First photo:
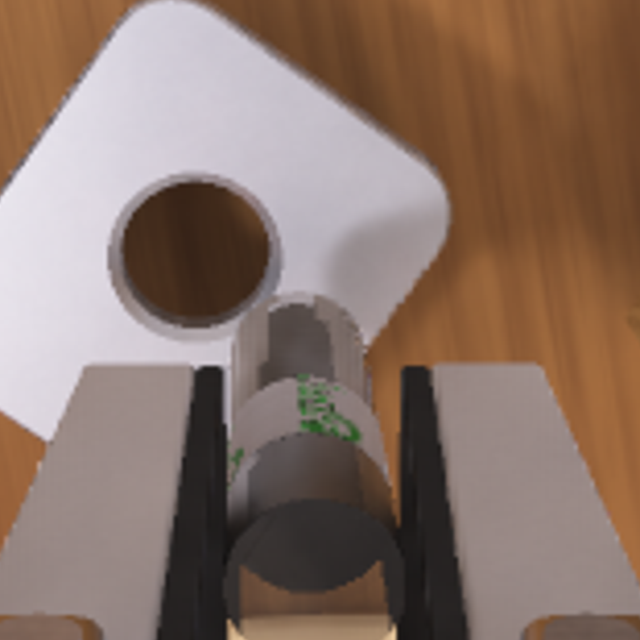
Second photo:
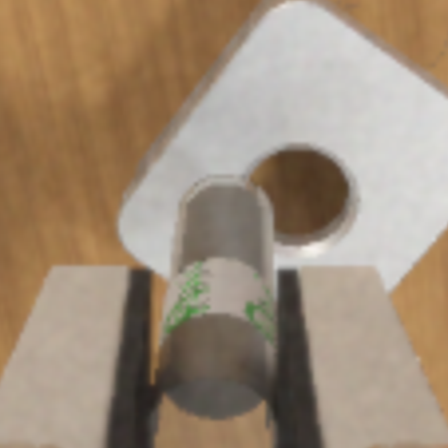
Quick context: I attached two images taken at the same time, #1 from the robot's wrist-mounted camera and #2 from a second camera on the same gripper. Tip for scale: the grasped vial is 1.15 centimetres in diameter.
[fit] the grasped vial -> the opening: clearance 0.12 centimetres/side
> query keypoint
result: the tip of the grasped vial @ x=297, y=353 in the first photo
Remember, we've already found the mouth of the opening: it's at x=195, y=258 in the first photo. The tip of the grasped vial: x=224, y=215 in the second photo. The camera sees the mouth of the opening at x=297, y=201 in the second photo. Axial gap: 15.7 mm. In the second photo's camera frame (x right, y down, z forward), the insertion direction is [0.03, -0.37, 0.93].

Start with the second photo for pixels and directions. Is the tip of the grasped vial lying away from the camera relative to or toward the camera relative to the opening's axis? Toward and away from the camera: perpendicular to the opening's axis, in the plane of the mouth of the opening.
Toward
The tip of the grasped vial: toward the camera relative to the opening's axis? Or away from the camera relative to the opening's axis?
Toward
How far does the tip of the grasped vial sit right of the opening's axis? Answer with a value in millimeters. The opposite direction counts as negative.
-9.0
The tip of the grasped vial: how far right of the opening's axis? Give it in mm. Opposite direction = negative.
-9.0
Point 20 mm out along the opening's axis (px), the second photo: x=301, y=266
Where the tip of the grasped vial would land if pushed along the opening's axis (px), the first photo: x=294, y=304
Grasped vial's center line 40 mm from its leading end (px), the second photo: x=215, y=380
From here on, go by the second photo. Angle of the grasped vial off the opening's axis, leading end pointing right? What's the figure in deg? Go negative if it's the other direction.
0
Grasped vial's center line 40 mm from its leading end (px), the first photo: x=310, y=527
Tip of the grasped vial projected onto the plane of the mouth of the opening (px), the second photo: x=227, y=168
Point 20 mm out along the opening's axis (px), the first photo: x=188, y=317
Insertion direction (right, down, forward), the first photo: [-0.03, -0.24, 0.97]
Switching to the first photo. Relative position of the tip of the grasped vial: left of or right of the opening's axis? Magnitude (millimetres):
Right, 9.1 mm
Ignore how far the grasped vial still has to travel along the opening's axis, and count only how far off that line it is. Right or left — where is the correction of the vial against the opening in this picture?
Left
